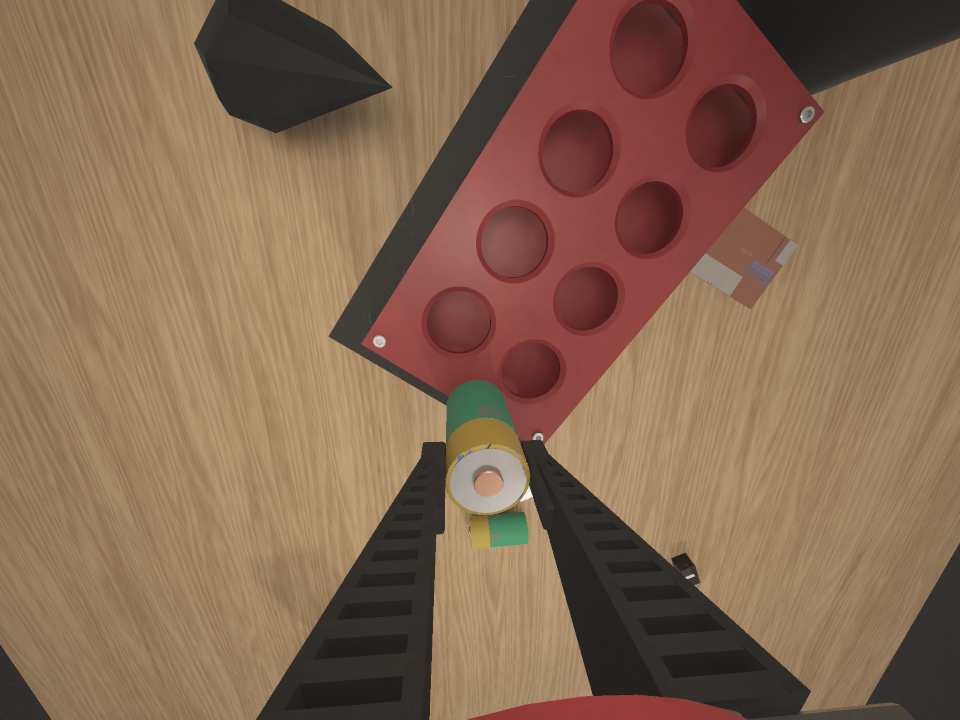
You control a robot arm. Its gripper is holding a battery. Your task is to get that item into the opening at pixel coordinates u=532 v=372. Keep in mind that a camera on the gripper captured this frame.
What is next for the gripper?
Move the battery 28.2 mm to the right and 5.2 mm nearer to the camera. Then guide it straight in.
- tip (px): (476, 407)
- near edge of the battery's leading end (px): (465, 381)
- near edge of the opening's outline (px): (523, 345)
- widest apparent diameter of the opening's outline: 61 px
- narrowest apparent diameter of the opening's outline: 55 px
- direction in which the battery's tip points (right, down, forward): [-0.08, -0.32, 0.94]
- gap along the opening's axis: 1.9 mm
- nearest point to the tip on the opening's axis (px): (533, 374)
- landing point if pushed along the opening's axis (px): (475, 405)
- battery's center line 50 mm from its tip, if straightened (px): (488, 481)
